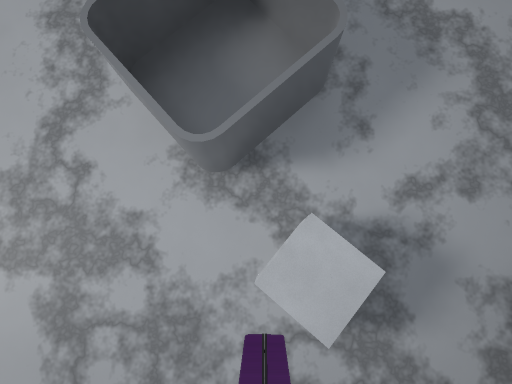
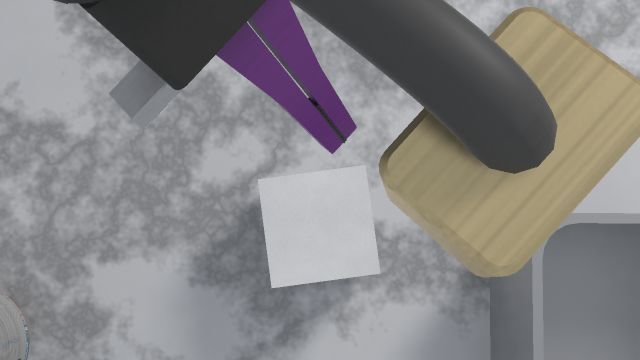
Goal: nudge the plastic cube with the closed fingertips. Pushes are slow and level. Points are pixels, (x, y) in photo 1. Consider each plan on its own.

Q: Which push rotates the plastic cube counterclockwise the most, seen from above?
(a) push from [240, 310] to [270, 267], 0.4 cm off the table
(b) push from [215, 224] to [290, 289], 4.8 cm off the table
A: (b)

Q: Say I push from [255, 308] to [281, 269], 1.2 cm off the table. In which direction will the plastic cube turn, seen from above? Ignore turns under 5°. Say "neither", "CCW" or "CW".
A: CW
